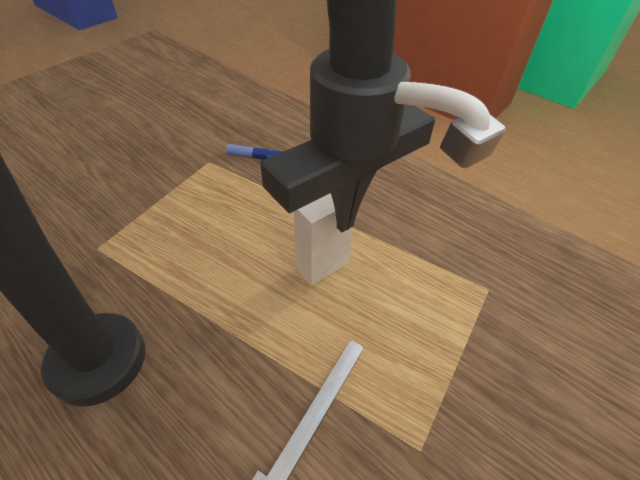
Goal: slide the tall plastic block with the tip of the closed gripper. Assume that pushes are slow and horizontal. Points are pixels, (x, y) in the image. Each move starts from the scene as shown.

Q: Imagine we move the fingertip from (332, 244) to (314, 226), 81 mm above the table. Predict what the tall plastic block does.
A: It starts to tip over.

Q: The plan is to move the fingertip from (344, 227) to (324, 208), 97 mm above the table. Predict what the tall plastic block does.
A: It starts to tip over.

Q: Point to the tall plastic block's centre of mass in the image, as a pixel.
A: (323, 236)
